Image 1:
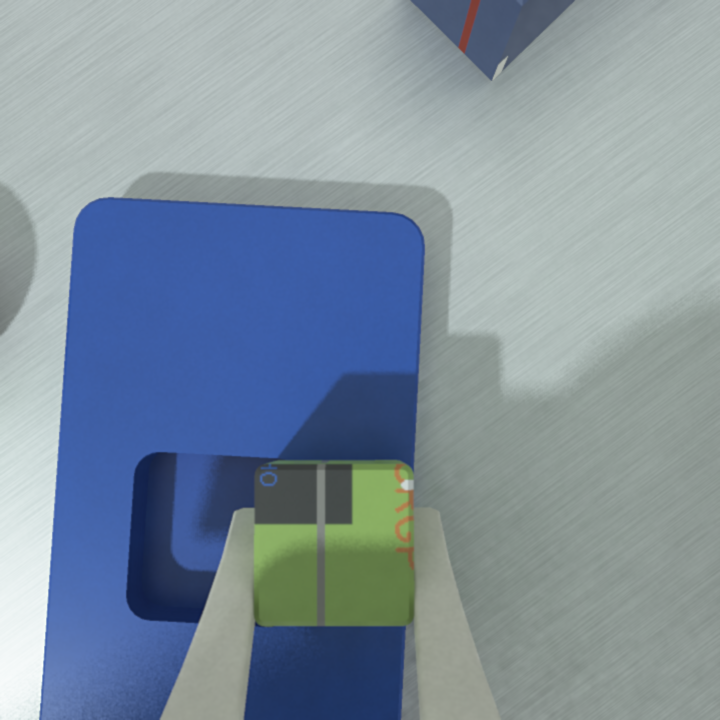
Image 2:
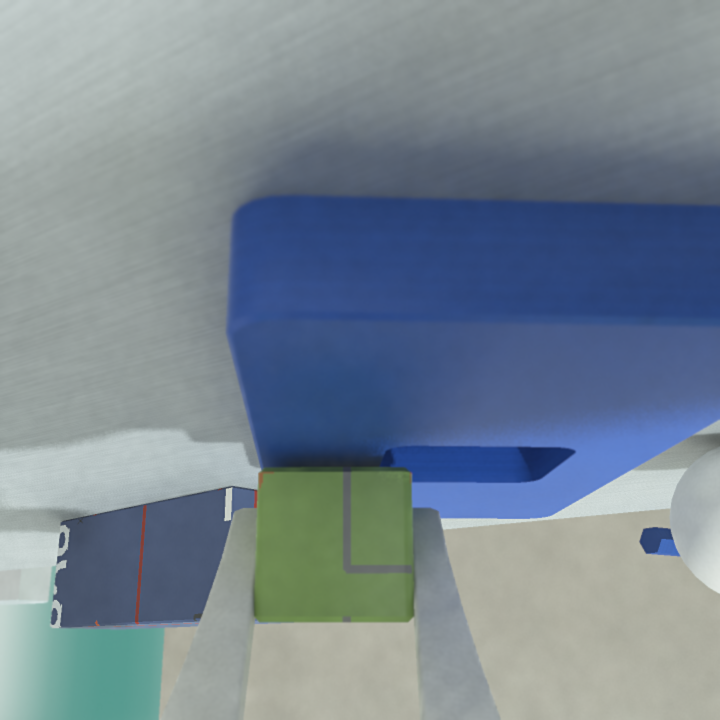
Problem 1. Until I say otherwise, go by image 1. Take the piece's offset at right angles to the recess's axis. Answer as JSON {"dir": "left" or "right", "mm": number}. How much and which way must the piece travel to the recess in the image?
{"dir": "left", "mm": 22}
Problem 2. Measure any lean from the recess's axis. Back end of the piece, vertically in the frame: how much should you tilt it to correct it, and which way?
2°, down
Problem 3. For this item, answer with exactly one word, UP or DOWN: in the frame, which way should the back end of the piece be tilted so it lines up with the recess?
DOWN
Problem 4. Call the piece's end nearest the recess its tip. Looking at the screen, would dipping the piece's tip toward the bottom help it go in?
No
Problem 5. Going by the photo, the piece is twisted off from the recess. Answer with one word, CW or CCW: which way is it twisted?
CCW
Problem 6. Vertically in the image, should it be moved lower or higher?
Lower
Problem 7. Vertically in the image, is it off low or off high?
High
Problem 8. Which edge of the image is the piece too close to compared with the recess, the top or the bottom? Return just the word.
top
